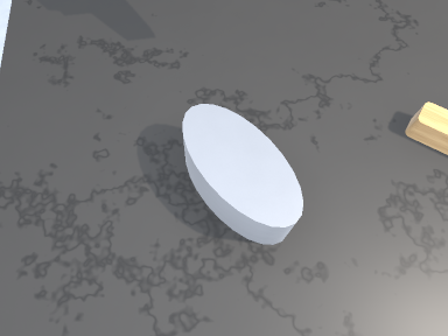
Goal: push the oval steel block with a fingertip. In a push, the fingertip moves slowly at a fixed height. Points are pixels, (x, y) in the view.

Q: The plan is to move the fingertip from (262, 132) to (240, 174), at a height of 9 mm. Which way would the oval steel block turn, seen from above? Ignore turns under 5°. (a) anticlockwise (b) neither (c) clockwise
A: b
